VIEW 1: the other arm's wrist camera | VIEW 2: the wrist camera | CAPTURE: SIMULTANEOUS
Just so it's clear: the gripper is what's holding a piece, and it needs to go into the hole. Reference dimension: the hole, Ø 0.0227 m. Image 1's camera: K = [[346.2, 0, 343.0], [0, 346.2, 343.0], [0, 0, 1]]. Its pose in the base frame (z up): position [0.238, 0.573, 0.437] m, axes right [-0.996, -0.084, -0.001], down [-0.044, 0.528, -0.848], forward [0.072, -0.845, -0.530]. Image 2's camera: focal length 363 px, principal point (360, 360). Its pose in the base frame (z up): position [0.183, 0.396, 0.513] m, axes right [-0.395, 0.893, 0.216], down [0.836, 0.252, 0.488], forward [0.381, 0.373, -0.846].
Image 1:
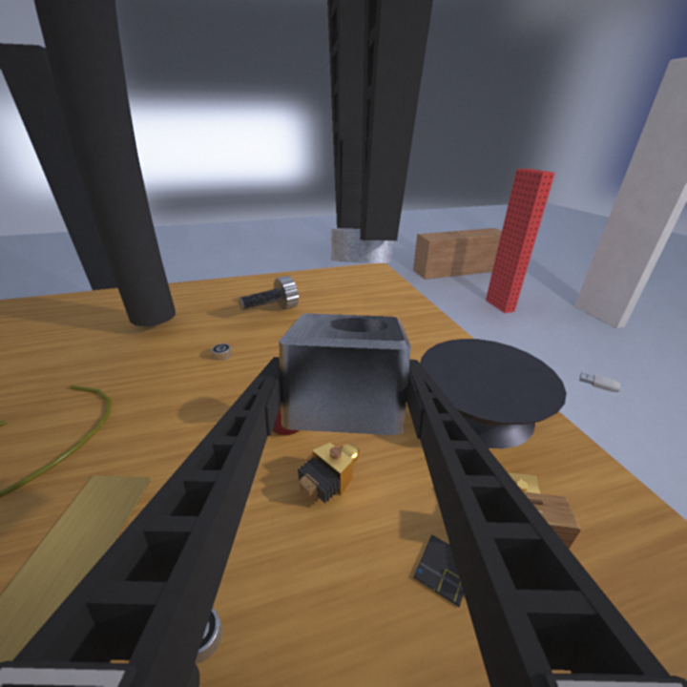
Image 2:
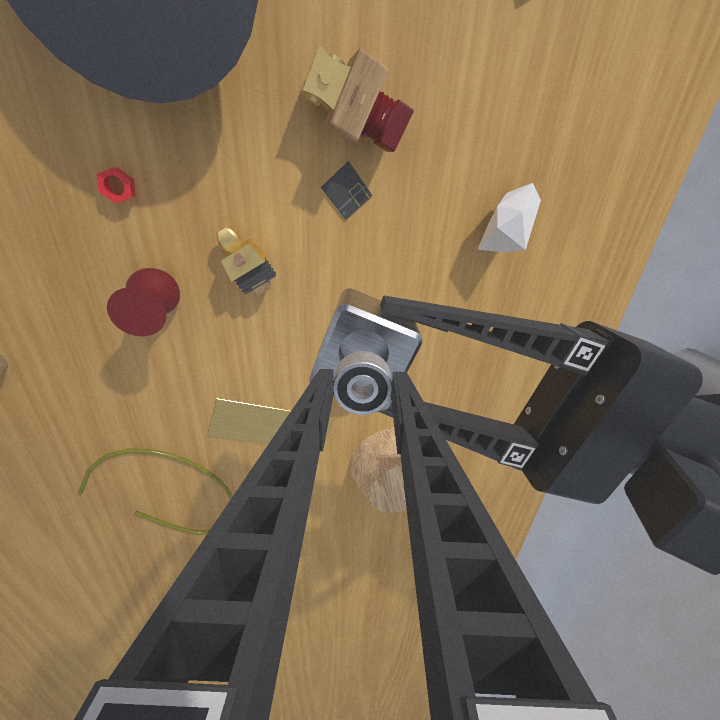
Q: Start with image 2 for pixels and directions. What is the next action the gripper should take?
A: It's lined up and straight, so slide it straight in.
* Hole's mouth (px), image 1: (358, 324)
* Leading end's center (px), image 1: (360, 260)
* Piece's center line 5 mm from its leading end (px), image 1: (361, 246)
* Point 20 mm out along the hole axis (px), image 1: (359, 271)
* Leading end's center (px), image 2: (362, 376)
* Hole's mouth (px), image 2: (363, 353)
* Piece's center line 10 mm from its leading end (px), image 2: (362, 388)
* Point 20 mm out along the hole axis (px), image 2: (362, 373)
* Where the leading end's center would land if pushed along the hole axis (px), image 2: (363, 353)
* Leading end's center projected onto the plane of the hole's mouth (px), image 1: (358, 324)
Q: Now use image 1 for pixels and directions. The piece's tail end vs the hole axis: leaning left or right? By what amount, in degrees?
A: 0.4° right
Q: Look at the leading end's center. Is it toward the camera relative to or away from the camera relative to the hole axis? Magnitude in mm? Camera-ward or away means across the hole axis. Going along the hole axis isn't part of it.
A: 0.1 mm away
